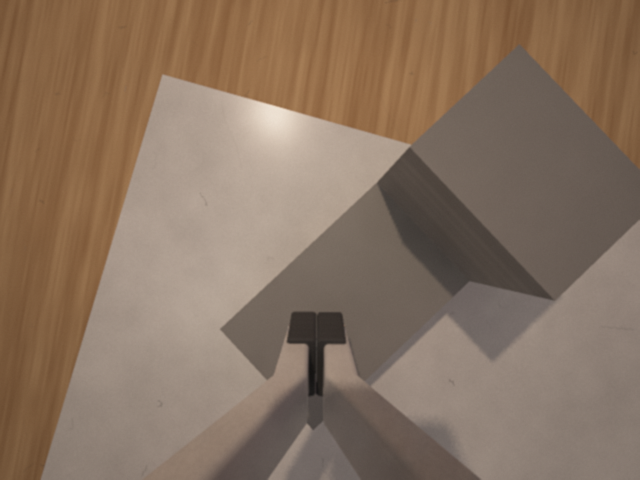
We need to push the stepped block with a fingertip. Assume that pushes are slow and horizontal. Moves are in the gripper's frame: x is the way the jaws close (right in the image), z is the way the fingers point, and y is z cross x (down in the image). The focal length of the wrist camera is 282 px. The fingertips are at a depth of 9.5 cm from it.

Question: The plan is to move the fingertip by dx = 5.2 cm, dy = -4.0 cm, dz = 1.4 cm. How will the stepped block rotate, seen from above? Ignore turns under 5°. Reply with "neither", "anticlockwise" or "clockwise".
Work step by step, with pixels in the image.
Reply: The push goes from (316, 337) to (470, 215).
In the image, it goes mostly right.
The center of mass is at (419, 238). Projected to the push's height, it's at (436, 236).
The push's line passes through the center of mass.
Pushing right, through the center of mass, slides it with almost no turn.
Answer: neither
